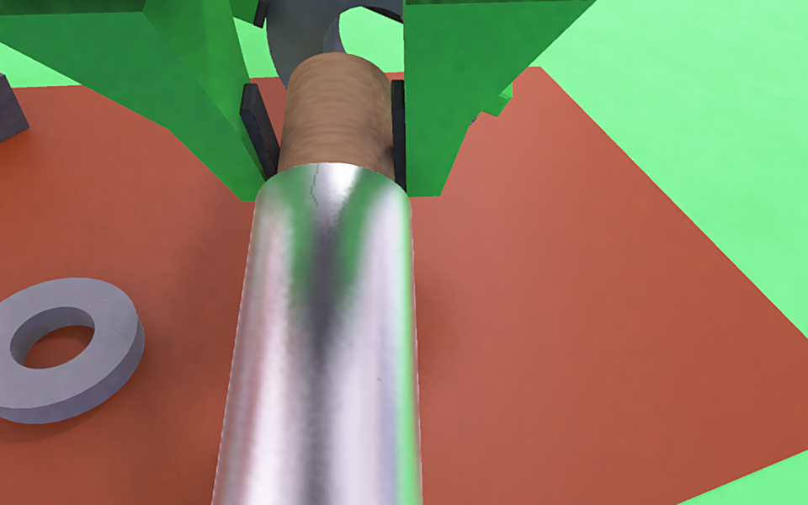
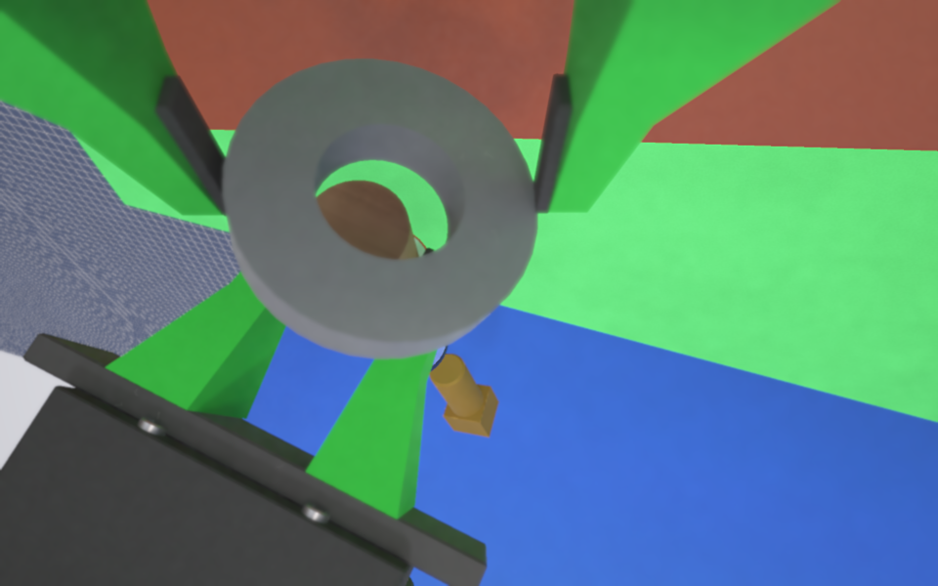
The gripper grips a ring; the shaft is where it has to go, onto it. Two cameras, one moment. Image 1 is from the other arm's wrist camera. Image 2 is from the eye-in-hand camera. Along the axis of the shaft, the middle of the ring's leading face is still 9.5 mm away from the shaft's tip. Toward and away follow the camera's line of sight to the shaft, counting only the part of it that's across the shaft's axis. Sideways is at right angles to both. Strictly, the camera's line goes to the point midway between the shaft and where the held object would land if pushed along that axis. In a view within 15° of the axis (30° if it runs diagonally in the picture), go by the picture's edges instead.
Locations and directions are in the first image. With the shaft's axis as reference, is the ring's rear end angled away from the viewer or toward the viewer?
away

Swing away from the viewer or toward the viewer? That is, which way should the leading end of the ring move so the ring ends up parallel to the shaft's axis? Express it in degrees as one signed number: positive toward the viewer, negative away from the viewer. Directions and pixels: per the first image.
-8

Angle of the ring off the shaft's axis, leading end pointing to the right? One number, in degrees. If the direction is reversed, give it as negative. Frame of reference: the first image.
-16

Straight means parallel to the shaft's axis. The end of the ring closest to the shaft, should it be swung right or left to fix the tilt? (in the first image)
It should be swung right.
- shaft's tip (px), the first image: [341, 95]
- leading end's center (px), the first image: [376, 63]
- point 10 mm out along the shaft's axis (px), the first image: [342, 60]
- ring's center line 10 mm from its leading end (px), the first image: [388, 39]
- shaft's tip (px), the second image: [355, 229]
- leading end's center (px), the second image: [381, 220]
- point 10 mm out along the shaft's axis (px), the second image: [343, 205]
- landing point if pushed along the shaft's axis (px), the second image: [389, 241]
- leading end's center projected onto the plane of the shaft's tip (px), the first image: [376, 96]
